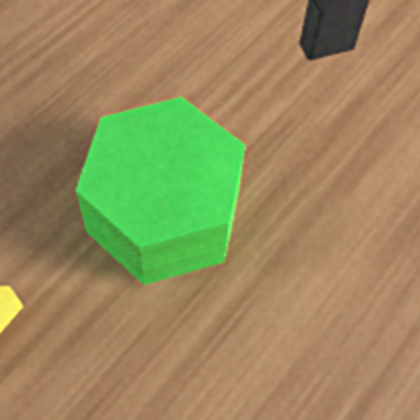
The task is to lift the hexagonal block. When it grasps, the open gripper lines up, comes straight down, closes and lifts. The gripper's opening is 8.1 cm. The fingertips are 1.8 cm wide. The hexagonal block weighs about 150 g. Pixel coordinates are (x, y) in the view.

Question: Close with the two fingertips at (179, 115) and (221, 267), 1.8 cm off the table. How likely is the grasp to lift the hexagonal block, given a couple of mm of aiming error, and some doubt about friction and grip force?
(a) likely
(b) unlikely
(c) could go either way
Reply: a
